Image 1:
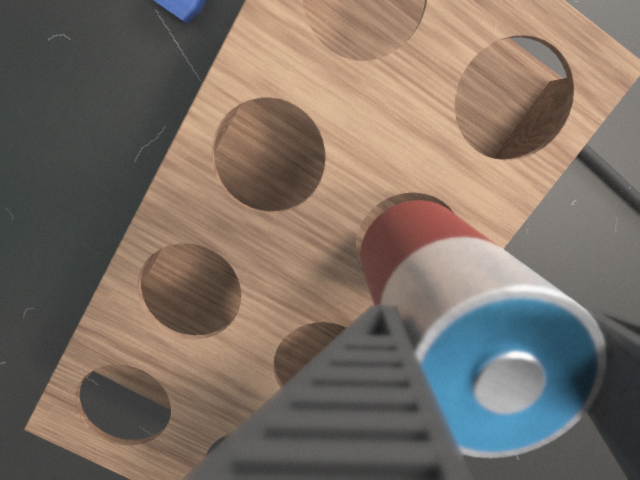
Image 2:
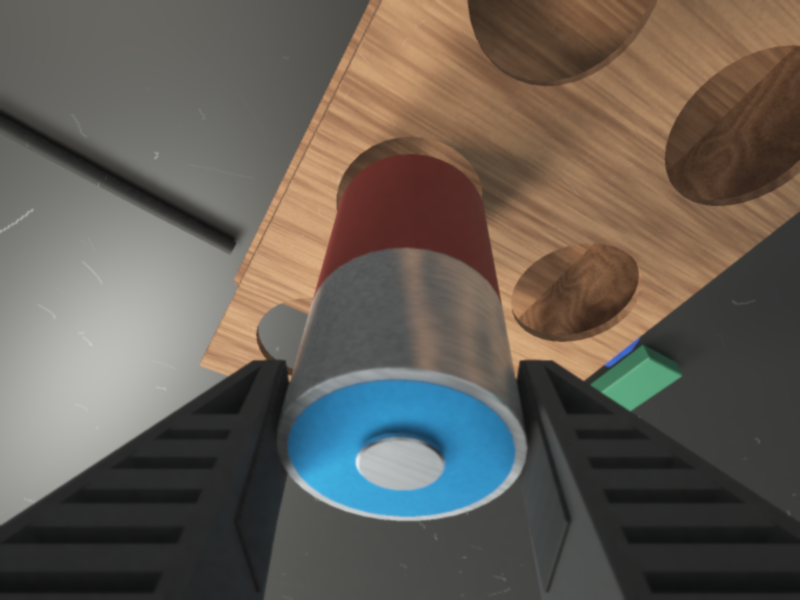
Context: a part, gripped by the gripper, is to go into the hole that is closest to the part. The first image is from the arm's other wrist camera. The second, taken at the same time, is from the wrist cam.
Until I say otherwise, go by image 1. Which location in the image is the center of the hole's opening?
(409, 245)
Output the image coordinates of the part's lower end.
(413, 252)
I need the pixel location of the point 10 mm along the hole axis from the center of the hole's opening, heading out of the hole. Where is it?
(416, 255)
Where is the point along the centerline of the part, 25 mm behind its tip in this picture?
(439, 287)
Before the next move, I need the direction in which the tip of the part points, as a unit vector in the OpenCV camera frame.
[-0.03, -0.31, 0.95]
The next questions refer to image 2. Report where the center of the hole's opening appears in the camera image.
(410, 208)
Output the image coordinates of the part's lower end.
(411, 224)
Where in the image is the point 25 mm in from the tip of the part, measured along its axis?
(408, 292)
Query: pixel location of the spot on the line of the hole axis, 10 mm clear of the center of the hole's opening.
(410, 231)
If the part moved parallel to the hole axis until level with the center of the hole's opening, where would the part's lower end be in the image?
(410, 207)
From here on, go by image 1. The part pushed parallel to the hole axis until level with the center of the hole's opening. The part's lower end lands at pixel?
(408, 246)
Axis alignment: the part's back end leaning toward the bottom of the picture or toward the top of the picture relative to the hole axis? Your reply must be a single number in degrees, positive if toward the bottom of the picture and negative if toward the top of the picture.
2
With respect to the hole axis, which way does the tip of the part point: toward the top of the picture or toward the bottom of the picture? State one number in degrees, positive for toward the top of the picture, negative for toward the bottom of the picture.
2
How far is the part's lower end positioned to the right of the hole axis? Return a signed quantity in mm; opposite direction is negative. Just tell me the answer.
0
